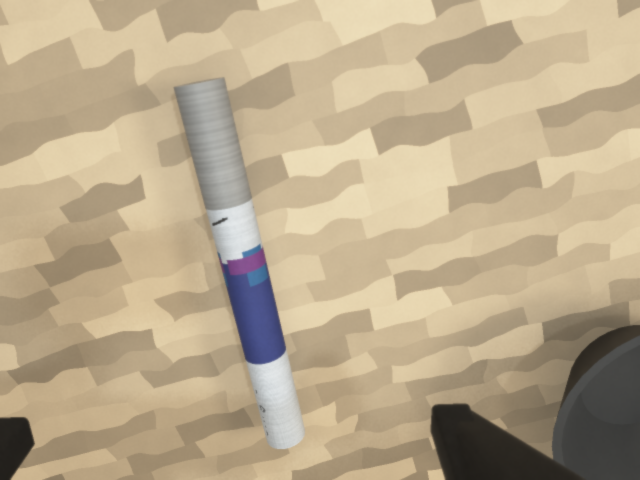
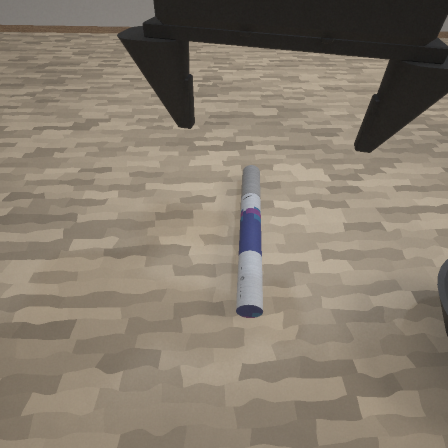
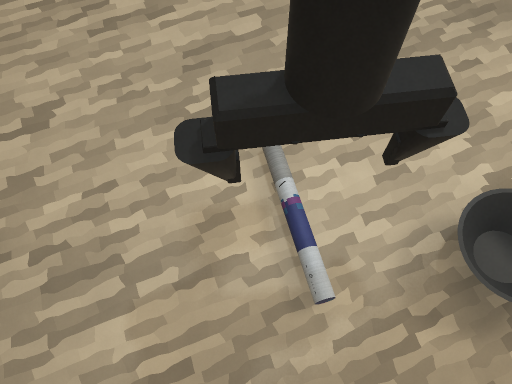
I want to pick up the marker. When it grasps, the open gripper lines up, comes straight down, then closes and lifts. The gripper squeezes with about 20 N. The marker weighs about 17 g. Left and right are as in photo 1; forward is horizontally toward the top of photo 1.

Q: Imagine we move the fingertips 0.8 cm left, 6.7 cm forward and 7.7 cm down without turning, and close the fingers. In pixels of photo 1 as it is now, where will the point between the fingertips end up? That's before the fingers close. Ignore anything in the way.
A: [227, 91]

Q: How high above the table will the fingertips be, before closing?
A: 0.7 cm

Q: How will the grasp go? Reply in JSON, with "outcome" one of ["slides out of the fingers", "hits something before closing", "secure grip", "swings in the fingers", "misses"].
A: {"outcome": "secure grip"}

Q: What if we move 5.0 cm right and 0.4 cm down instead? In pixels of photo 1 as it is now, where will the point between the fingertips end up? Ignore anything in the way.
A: [444, 409]

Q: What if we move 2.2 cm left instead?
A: [137, 425]
